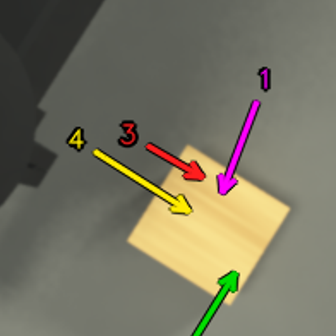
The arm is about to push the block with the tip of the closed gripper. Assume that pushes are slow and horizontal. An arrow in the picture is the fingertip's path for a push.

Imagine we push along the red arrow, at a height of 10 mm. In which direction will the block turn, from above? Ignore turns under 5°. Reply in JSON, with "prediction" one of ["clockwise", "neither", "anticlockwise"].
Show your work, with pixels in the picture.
The push goes from (148, 146) to (201, 176).
In the picture, it goes mostly right.
The center of mass is at (210, 225).
The push's line passes above the center of mass.
Pushing right, above the center of mass, turns it clockwise.
Answer: {"prediction": "clockwise"}
